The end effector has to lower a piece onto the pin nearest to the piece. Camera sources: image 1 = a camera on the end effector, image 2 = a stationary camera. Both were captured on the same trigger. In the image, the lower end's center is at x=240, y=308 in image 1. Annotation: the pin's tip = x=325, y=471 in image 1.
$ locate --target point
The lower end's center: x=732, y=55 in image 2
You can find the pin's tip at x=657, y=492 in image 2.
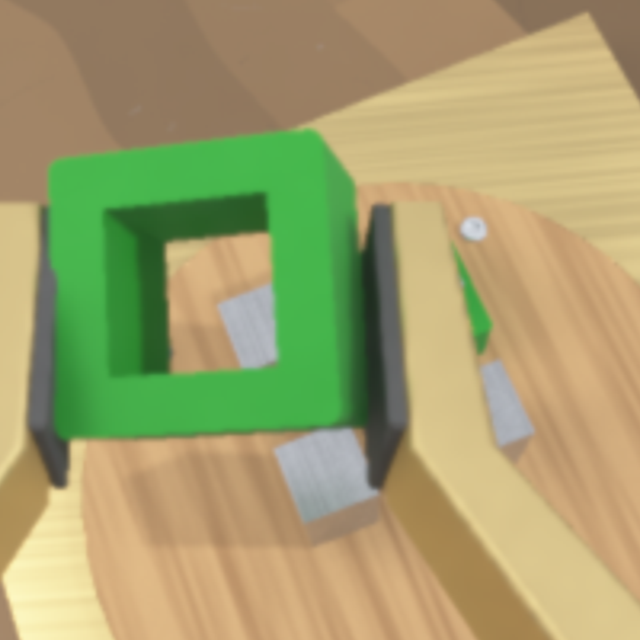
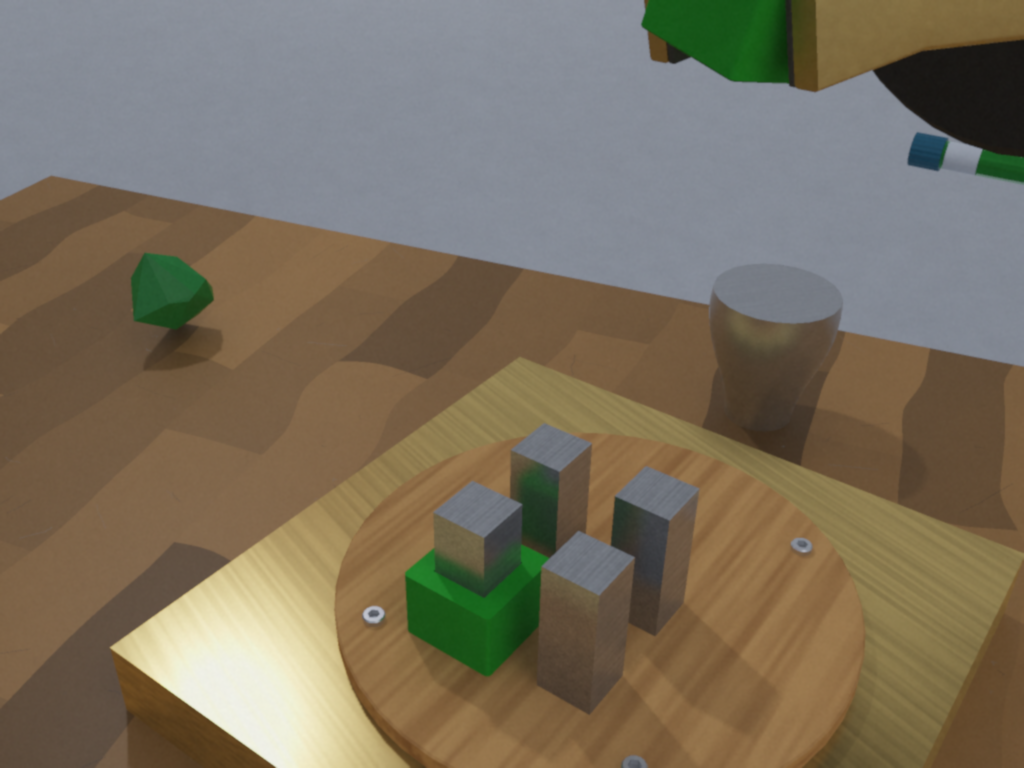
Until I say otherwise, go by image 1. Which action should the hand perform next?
Tilt the piece's rear end 8 deg to the right and 11 deg toward the top of the picture, pivoting on its lower end. Roll it 20 deg anticlockwise, as seen from its rear end. Move the piece 4.0 mm to the right and 1.2 mm toward the top of the picture. Then push it straight on.
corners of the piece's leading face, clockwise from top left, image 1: x=118, y=200, x=355, y=173, x=373, y=428, x=126, y=441
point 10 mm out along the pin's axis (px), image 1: x=323, y=458
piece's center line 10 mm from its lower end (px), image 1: x=207, y=294
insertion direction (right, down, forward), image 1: [0.13, 0.34, 0.93]
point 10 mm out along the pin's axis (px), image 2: x=662, y=449
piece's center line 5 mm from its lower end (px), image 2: x=744, y=21
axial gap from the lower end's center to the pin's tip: 83.4 mm
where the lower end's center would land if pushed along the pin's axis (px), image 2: x=676, y=501
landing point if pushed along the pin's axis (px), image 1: x=299, y=480
